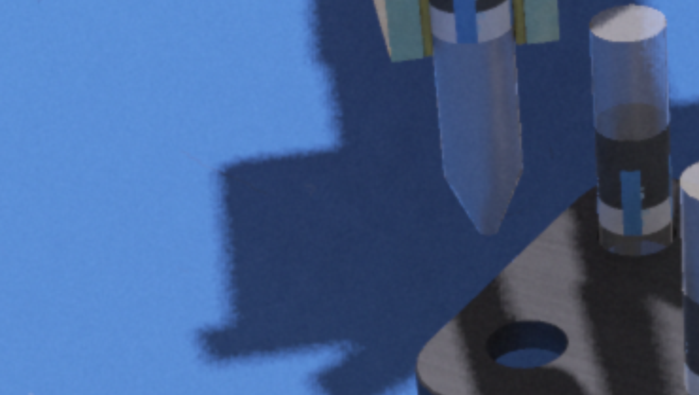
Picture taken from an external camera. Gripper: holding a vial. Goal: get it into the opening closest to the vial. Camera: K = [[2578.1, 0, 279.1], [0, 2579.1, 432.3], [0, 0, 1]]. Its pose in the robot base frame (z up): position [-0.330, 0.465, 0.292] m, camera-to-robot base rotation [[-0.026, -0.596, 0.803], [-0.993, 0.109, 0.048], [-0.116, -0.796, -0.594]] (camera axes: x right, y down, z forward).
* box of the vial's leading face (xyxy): [478, 224, 497, 235]
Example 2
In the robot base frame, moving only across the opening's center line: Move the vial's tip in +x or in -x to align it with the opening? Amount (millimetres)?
-x, 2.8 mm
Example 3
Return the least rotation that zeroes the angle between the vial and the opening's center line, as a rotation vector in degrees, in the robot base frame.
[0, 0, 0]
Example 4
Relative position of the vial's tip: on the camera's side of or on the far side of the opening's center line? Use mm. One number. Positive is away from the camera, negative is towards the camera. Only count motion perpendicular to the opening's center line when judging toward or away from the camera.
2.5
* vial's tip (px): [488, 230]
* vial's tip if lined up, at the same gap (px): [519, 235]
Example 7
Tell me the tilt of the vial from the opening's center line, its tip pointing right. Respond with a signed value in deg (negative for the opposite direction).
0
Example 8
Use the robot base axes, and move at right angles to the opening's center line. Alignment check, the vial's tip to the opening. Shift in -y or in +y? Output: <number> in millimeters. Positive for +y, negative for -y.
-4.8
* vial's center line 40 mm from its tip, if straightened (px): [470, 12]
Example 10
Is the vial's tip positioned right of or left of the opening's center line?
left
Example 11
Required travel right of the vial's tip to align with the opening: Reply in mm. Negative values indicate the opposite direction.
5.0
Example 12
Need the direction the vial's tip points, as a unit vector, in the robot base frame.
[0.00, 0.00, -1.00]
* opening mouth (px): [526, 343]
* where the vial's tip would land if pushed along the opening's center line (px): [496, 337]
